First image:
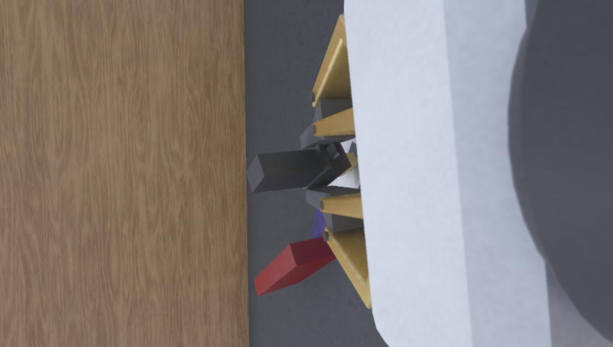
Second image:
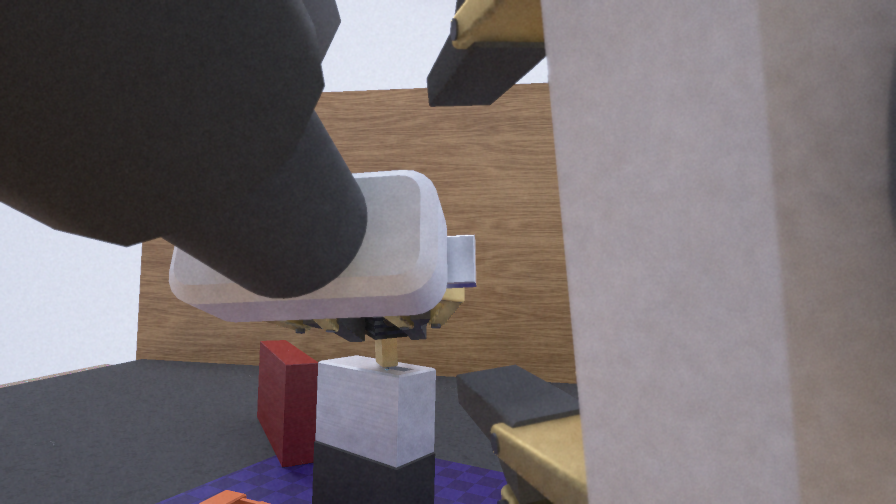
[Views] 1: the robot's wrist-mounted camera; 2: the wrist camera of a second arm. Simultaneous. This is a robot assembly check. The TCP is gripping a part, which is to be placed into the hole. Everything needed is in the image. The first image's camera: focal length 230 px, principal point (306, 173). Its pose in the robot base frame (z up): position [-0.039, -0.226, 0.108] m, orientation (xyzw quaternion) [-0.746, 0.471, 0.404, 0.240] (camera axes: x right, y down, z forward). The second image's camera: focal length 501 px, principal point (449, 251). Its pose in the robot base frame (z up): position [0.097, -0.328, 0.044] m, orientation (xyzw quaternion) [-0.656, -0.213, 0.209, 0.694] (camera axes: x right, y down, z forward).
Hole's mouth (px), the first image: (351, 156)
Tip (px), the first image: (348, 164)
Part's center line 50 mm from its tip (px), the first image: (285, 171)
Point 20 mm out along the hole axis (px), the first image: (328, 155)
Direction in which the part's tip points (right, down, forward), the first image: [0.81, -0.09, 0.58]
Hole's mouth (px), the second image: (396, 368)
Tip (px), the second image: (386, 364)
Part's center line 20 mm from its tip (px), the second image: (384, 327)
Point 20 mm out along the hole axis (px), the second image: (397, 330)
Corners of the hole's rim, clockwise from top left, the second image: (378, 366), (389, 364), (414, 369), (403, 371)
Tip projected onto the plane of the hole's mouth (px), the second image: (386, 367)
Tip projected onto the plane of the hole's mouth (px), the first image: (350, 164)

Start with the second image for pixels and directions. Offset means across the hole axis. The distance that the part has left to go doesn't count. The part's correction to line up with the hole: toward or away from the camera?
Toward

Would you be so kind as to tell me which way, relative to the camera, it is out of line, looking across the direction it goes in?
Away from the camera

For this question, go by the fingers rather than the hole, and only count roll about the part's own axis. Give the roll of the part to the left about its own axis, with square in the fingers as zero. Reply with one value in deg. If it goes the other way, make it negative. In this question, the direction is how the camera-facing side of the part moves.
-26

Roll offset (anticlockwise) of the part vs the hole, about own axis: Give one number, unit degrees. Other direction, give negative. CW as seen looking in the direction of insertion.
-33

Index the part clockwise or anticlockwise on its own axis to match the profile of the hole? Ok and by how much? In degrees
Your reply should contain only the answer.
Anticlockwise, 33°
